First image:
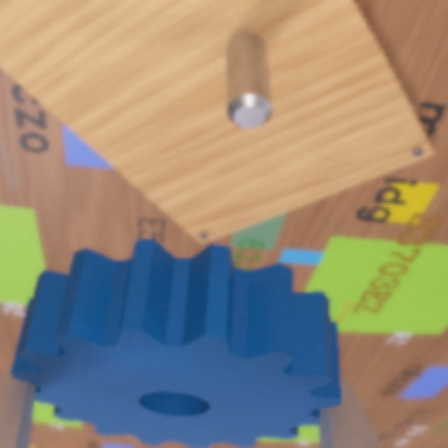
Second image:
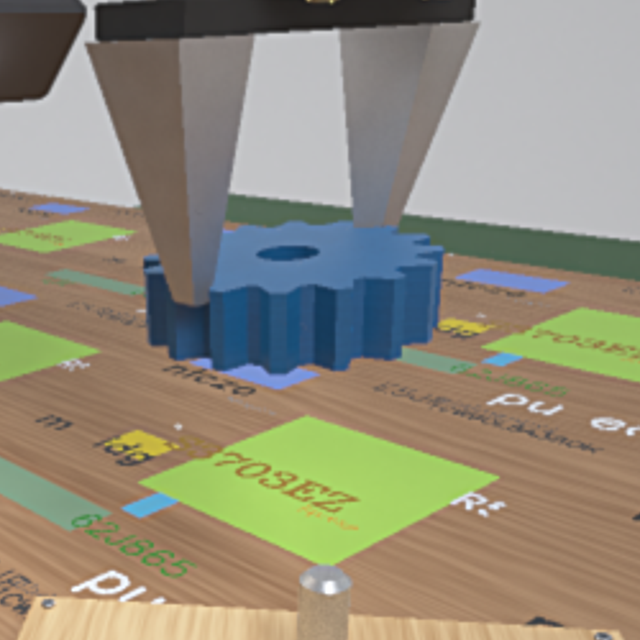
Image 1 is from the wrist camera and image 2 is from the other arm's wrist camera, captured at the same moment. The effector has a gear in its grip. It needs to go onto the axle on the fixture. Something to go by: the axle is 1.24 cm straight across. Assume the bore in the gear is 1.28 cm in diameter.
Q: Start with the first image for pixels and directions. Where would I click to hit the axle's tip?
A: (249, 117)
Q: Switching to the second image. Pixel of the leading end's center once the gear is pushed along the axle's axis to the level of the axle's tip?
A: (277, 591)
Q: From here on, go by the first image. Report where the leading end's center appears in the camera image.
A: (181, 330)
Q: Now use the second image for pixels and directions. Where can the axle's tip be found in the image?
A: (325, 573)
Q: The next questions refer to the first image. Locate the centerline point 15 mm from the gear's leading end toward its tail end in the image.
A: (174, 402)
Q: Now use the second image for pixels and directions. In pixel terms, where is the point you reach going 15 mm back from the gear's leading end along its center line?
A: (287, 254)
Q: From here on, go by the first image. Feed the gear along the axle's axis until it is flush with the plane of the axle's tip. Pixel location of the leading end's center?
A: (194, 105)
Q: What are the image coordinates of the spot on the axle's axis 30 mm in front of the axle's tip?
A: (252, 204)
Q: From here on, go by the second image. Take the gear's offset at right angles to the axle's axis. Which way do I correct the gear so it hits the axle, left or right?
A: right
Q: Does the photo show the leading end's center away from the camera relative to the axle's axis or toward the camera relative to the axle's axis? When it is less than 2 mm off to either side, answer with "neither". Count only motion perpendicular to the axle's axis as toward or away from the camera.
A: toward
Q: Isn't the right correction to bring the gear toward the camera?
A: No
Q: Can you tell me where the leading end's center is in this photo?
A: (287, 326)
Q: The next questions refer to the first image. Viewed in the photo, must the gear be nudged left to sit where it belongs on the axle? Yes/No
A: No
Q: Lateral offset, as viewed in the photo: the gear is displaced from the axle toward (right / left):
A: Left
